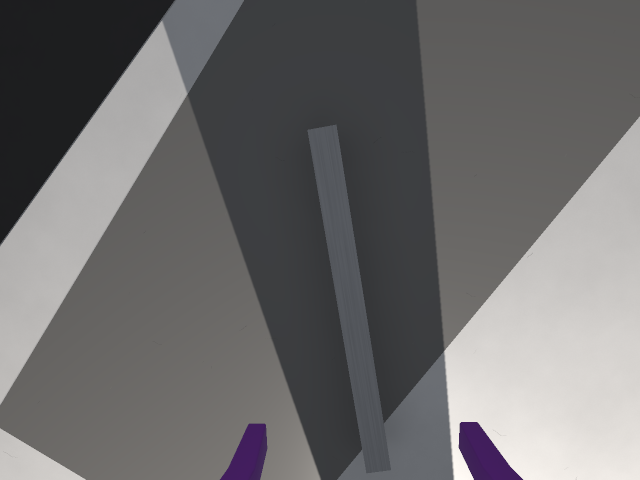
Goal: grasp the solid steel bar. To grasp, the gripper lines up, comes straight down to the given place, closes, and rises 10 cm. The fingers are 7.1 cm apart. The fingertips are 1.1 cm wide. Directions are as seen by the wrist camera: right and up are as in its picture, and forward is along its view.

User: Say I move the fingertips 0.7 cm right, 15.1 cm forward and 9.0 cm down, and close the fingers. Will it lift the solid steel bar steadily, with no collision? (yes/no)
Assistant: no
